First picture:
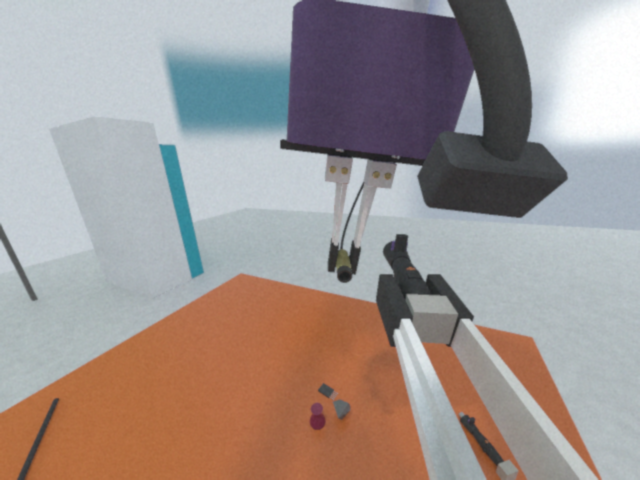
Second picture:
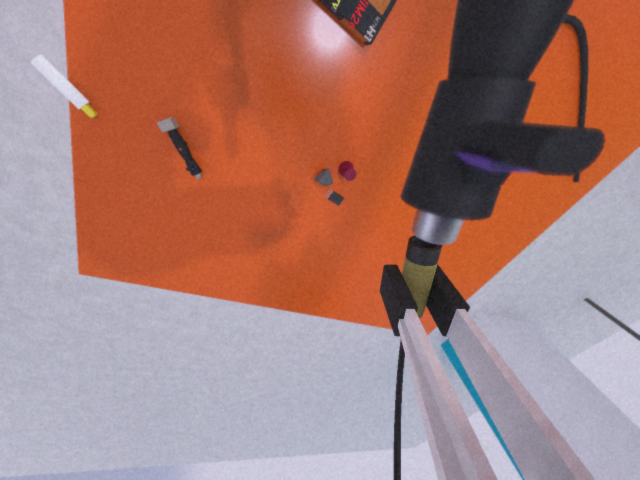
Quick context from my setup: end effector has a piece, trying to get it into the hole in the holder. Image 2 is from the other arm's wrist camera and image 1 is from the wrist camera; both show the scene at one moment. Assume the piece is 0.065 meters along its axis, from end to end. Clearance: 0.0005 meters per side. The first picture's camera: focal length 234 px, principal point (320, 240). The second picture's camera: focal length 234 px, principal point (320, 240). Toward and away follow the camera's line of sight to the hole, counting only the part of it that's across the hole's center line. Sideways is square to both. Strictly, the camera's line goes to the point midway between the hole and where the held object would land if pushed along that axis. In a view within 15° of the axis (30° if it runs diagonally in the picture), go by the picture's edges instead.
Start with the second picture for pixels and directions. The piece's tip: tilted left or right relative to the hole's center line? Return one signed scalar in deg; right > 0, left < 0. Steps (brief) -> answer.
Tip at (432, 234)
20 mm back along its center line: (479, 96)
If it were straight, that would be at (467, 96)
The difference has a component of 12.6 px right
At about 8.99 px/mm, that's 12.6 / 8.99 = 1.4 mm
Its back end leans asin(1.4 / 20) = 4° that way, so its tip points left
Final answer: -4

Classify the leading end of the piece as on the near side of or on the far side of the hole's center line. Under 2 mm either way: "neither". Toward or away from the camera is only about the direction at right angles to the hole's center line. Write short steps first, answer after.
The second picture: tip at (432, 234), hole at (425, 242)
The first picture: tip at (392, 246), hole at (344, 276)
Let g be the gap along the axis, d the offset away from the second picture's camera, and s the offset to the right in the second picture
s ≈ 1.2 mm
In the second picture it looks 1.5 mm out along the axis: 0.9 g + 0.44 d = 1.5
In the first picture it looks 30.3 mm across the axis (right is positive): -0.68 d - 0.73 s = 30.3
Solving: g = 24.1 mm, d = -45.8 mm
Final answer: near side
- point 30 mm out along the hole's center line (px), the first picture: (348, 303)
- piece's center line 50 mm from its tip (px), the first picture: (418, 300)
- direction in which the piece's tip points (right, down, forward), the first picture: [0.07, -0.41, 0.91]
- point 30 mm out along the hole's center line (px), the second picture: (445, 157)
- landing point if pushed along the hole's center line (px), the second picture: (408, 332)
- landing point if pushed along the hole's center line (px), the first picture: (383, 230)

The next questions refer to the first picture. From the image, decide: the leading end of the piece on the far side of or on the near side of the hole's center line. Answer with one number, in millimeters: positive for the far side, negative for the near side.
-28.5

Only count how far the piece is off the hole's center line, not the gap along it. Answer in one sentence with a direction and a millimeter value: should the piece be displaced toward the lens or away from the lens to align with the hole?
It should be displaced 28.5 mm away from the lens.
